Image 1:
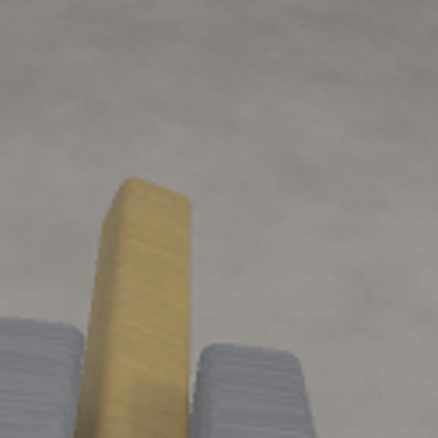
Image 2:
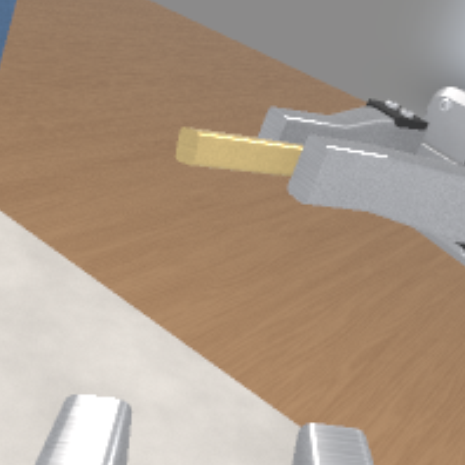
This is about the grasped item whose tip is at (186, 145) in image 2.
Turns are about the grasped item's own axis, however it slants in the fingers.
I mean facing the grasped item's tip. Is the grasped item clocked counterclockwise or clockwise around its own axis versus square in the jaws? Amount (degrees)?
counterclockwise, 16°
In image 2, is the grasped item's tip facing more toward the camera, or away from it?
toward
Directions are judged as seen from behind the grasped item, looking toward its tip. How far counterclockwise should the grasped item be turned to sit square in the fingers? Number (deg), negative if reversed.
16
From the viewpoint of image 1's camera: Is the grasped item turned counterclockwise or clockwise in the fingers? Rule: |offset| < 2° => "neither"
clockwise
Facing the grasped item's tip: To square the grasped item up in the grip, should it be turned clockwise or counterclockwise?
clockwise
